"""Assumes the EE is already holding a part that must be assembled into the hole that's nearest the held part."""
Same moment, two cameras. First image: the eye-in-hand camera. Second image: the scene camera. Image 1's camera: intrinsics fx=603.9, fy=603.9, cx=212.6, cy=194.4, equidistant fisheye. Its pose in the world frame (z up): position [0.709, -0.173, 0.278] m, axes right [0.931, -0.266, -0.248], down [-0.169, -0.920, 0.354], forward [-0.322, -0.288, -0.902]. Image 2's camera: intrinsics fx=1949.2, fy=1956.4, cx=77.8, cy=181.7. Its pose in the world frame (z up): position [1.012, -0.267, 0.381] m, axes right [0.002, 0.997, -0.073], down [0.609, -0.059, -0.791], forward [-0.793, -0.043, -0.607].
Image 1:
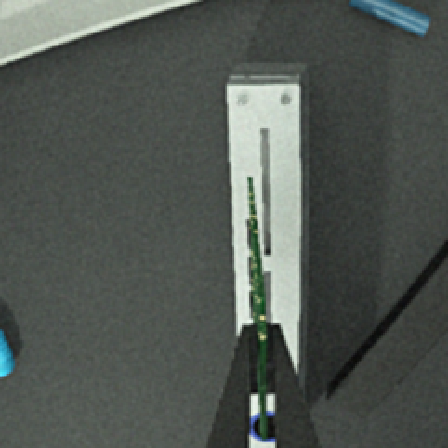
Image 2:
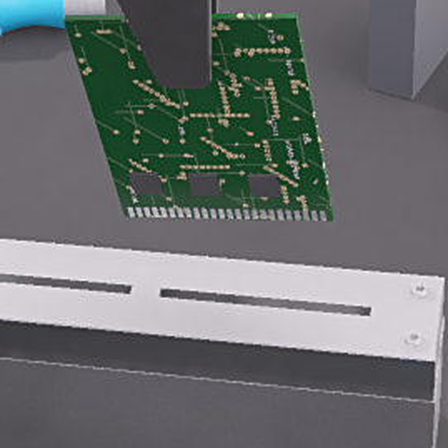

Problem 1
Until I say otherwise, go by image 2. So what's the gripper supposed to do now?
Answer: Tilt the part's back end 6° right and 5° farther from the camera, pivoting on its leading end. Shift the part 0.73 cm right and 0.59 cm closer to the camera. Then push it straight in.
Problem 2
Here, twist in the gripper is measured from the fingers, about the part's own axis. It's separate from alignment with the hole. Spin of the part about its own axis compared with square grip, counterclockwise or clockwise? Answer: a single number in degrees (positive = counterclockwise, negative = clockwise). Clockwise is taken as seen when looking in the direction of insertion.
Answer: 0
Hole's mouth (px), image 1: (266, 194)
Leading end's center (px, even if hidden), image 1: (251, 241)
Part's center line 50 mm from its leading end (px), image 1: (259, 333)
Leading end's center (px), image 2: (228, 216)
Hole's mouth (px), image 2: (264, 302)
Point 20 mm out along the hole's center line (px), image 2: (261, 245)
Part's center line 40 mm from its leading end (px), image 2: (200, 104)
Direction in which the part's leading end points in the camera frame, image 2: [0.21, 0.63, 0.75]
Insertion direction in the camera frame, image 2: [0.10, 0.70, 0.71]
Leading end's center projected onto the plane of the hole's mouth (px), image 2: (232, 285)
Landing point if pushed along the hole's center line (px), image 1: (255, 214)
